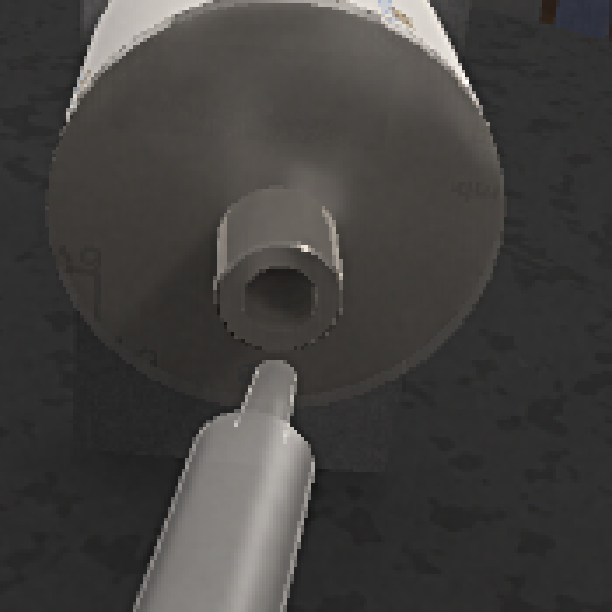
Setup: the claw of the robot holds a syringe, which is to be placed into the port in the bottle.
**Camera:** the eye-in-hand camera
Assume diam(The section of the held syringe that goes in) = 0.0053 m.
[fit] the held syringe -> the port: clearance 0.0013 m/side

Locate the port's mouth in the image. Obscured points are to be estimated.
(280, 300)
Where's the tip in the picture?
(275, 377)
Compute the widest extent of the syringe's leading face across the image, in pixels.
42
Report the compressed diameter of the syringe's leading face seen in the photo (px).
35
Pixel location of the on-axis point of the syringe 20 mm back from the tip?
(242, 498)
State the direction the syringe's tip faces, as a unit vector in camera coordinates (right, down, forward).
[0.29, -0.46, 0.84]
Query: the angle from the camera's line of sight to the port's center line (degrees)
32
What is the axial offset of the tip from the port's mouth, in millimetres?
8.2
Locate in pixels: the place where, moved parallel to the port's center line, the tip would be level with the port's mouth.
(274, 332)
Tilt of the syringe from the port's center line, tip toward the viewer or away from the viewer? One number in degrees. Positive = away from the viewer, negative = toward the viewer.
3
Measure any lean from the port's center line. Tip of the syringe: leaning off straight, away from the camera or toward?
Away
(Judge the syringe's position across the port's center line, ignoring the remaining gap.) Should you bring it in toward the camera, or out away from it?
In toward the camera
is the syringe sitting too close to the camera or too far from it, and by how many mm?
too far from the camera, 4.0 mm
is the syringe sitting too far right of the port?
no
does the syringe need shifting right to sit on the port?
yes
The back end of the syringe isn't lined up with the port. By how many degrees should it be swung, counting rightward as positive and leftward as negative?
+9°
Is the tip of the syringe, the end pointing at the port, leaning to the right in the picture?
Yes
